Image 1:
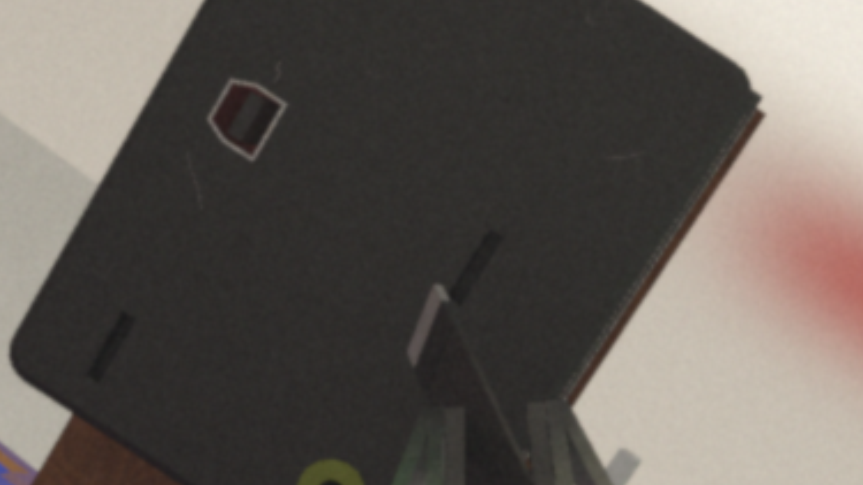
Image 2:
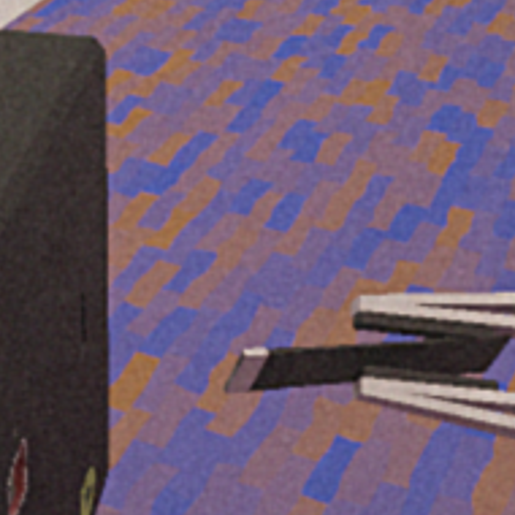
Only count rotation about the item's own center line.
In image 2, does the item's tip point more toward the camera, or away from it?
Toward

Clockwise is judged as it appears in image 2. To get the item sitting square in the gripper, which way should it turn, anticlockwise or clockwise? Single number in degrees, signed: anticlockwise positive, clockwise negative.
-25

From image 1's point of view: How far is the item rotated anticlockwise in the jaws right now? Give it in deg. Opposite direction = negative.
-25

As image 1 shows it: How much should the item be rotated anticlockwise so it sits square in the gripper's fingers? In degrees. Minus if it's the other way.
25

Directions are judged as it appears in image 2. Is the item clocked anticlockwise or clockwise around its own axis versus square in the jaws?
Anticlockwise
